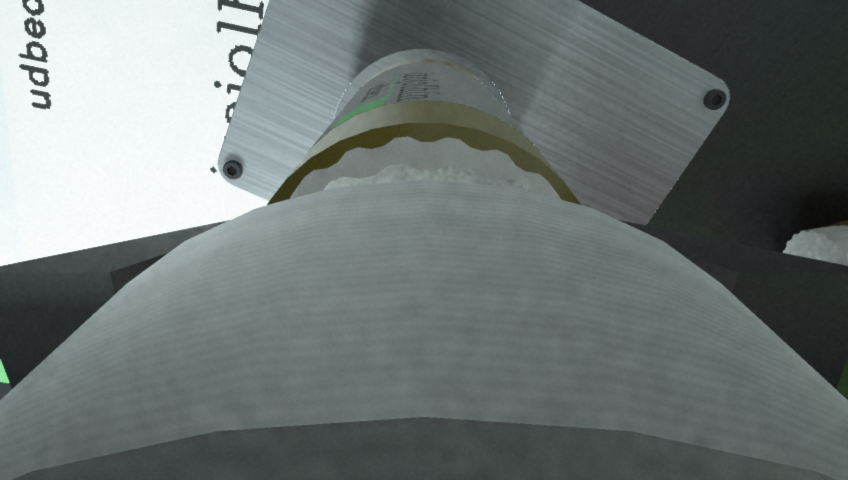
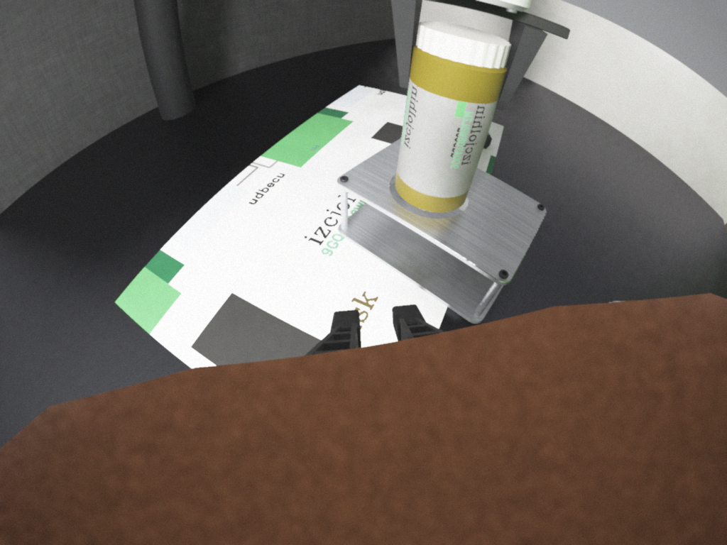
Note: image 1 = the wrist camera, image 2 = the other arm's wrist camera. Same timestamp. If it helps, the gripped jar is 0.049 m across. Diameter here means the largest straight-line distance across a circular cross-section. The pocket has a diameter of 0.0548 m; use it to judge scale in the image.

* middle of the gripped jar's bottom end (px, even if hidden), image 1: (423, 144)
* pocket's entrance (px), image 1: (422, 145)
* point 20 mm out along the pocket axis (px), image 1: (421, 164)
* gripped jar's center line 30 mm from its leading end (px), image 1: (423, 172)
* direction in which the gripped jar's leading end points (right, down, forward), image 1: [0.00, -0.40, 0.92]
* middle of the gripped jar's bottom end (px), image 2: (430, 189)
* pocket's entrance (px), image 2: (429, 190)
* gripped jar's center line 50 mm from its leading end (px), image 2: (446, 124)
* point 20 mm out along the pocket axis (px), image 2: (435, 166)
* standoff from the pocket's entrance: 0.3 mm
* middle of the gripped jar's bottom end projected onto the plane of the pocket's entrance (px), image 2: (430, 190)
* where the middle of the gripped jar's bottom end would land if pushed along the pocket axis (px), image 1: (424, 144)
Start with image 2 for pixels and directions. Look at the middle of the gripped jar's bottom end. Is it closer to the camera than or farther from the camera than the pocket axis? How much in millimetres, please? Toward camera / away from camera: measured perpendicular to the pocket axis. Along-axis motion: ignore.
farther, 0.6 mm
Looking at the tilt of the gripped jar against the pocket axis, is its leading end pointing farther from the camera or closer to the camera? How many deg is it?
0 degrees
